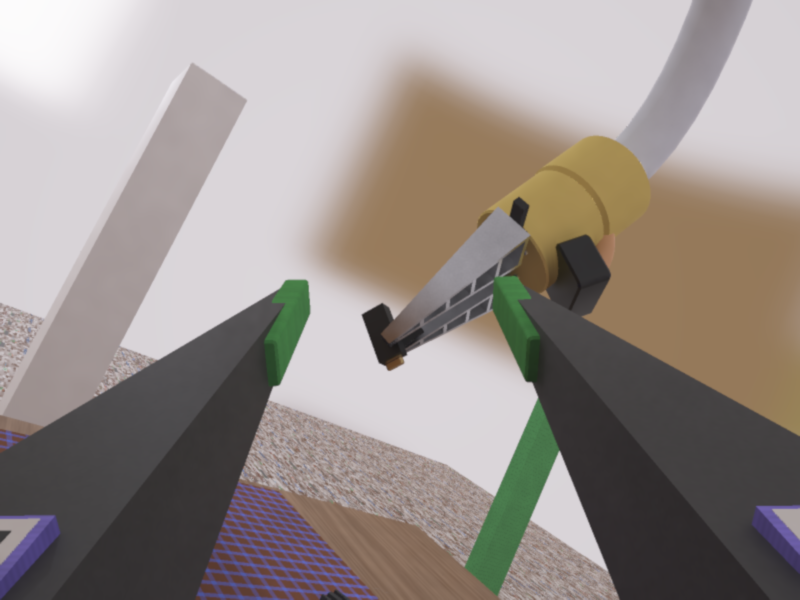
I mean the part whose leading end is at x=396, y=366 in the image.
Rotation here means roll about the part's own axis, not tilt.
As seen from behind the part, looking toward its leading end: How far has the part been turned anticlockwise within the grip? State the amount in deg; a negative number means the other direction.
-24

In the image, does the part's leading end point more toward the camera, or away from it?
toward

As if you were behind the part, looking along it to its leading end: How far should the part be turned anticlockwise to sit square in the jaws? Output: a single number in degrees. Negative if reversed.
24

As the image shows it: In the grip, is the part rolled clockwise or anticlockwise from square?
anticlockwise

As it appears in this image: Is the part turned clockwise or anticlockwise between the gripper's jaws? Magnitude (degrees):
24° anticlockwise
